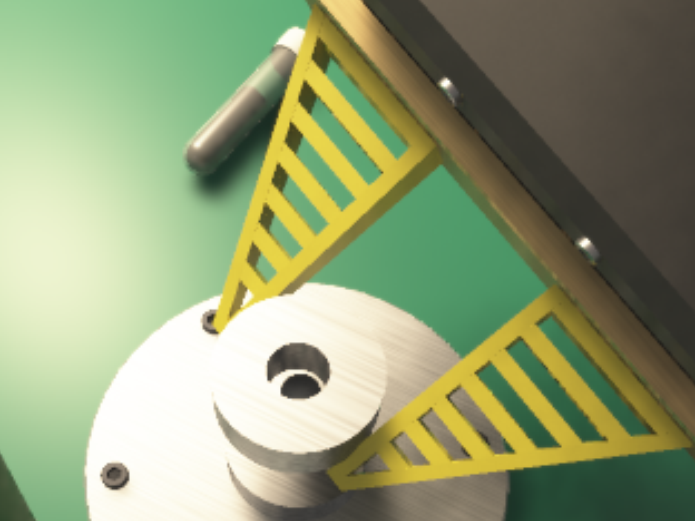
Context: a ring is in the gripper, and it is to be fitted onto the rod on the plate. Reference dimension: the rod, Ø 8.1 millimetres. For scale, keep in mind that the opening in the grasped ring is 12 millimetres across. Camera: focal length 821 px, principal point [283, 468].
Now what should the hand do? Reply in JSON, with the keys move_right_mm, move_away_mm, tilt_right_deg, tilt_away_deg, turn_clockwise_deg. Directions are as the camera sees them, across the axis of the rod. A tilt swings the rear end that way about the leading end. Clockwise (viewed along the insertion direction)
{"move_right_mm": 0.7, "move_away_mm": 1.1, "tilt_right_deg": 0, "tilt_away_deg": 0, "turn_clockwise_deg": 0}
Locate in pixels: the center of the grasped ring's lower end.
[296, 396]
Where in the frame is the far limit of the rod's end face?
[301, 373]
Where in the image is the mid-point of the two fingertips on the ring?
[279, 406]
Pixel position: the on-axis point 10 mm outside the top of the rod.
[302, 367]
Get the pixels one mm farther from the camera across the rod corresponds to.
4.5
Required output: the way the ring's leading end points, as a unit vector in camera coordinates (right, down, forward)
[-0.01, 0.36, 0.93]
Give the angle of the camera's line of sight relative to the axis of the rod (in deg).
26
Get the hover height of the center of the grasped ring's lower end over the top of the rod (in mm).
0.2
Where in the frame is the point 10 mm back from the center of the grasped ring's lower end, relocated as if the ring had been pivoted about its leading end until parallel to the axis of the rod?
[298, 372]
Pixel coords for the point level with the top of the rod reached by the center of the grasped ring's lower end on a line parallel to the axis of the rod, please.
[296, 396]
